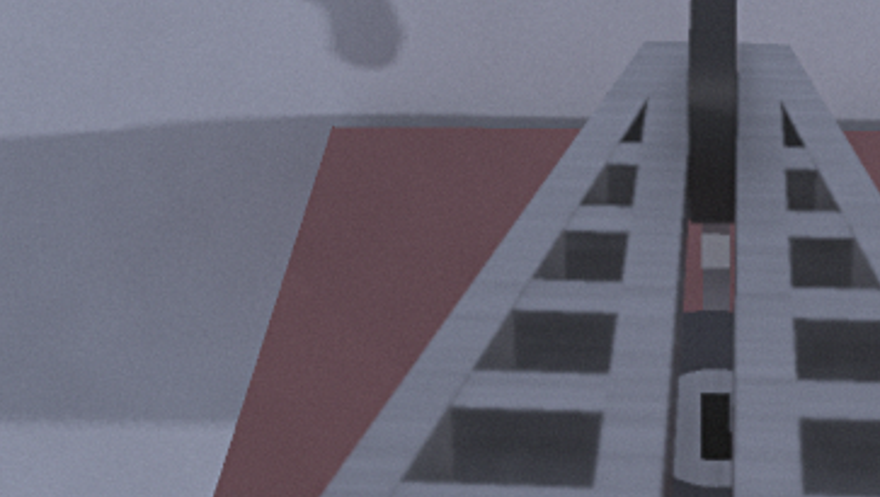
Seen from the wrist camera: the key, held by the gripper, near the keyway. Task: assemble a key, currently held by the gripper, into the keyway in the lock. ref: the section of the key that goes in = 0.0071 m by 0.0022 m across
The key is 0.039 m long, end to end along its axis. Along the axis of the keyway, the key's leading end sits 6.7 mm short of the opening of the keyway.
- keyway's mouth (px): [715, 426]
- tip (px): [717, 299]
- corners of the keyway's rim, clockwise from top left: [700, 393], [730, 393], [731, 460], [700, 460]
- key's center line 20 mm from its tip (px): [715, 166]
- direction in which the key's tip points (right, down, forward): [0.03, 0.68, 0.74]
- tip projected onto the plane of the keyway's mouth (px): [716, 355]
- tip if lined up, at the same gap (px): [716, 369]
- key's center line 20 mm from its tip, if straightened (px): [719, 116]
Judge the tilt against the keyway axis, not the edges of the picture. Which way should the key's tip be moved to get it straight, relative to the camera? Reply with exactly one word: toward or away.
toward
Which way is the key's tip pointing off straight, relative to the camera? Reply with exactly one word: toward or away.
away
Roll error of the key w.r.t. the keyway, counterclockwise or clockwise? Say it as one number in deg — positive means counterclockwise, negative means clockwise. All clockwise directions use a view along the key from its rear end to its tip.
-1
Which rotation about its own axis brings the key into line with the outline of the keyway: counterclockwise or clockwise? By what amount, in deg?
1 degree counterclockwise
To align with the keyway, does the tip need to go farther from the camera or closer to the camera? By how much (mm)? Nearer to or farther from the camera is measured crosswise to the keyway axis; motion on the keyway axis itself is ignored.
8.3 mm closer
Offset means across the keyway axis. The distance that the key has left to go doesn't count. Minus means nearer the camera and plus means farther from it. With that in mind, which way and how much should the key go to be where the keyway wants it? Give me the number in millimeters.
-8.3 mm
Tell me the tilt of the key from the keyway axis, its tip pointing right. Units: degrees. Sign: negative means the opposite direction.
1
